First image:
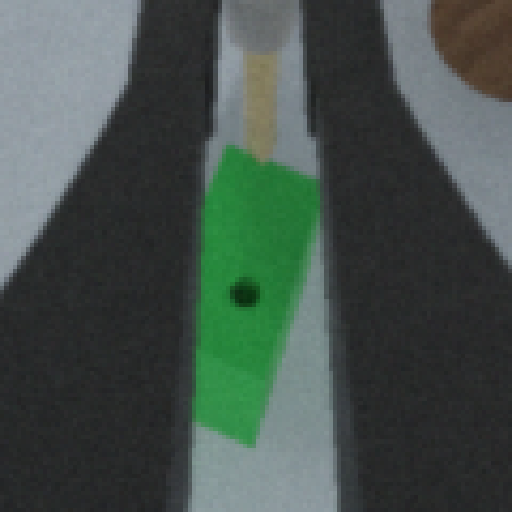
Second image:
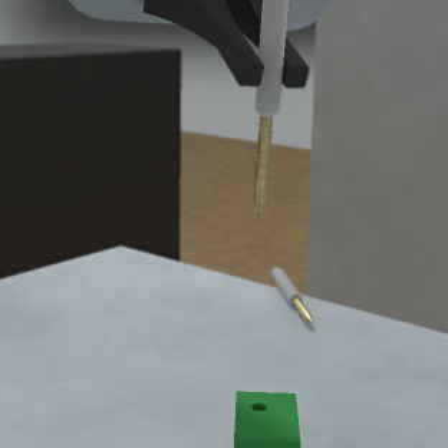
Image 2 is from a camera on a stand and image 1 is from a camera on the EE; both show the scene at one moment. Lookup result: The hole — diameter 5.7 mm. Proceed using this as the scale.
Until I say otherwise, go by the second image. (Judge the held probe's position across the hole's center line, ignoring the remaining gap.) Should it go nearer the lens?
Yes

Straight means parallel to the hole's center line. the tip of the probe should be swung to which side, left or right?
right

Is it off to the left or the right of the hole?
left

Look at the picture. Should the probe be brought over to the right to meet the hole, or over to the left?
right

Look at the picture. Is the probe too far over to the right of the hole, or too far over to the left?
left
